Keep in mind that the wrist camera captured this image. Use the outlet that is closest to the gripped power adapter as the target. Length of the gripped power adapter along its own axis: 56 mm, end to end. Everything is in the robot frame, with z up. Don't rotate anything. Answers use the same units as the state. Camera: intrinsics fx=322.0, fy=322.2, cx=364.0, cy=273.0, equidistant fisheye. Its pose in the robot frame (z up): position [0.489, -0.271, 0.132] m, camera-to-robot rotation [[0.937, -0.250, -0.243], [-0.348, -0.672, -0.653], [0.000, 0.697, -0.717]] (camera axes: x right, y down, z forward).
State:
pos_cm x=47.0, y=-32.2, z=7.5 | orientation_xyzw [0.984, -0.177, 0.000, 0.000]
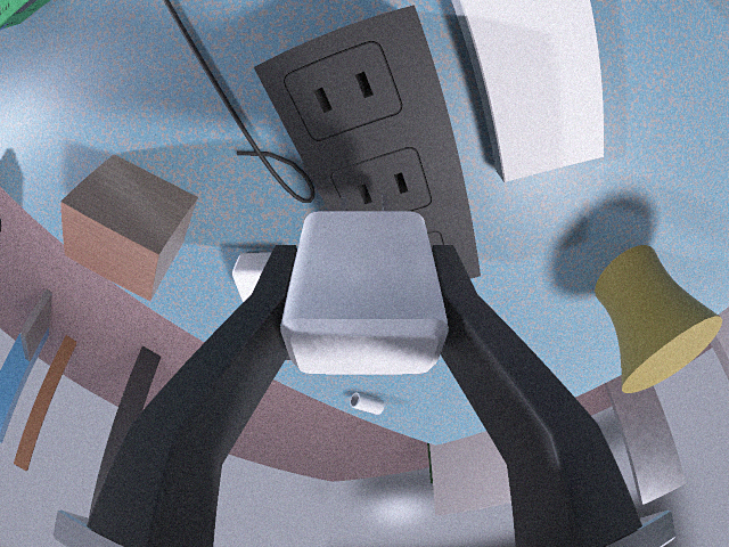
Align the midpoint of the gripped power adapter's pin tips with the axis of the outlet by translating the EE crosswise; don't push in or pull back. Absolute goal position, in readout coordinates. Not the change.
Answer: x=47.6, y=-32.3, z=7.5
